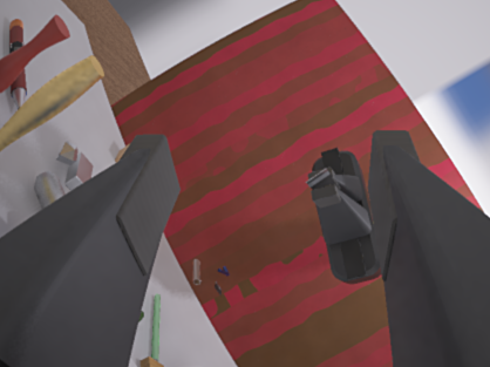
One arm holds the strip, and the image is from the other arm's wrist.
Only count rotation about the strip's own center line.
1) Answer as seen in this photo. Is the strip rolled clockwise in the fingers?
No
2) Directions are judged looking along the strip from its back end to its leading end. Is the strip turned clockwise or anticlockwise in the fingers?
Clockwise
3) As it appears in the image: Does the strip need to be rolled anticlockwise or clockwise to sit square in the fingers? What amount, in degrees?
20° clockwise
